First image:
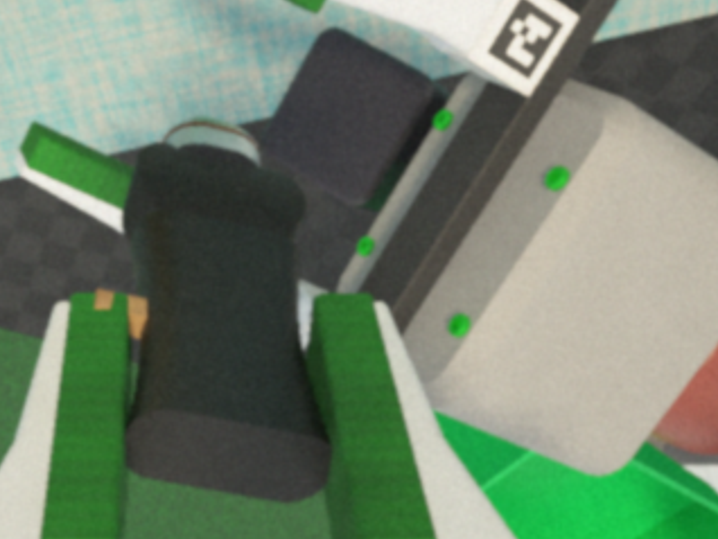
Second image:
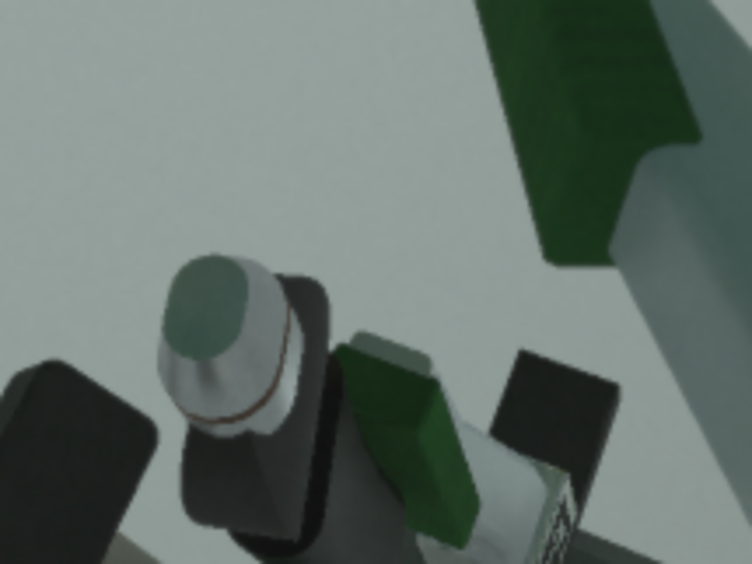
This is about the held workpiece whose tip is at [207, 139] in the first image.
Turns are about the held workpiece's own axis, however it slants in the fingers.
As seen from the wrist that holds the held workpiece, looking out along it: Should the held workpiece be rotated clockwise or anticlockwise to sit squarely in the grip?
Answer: Anticlockwise
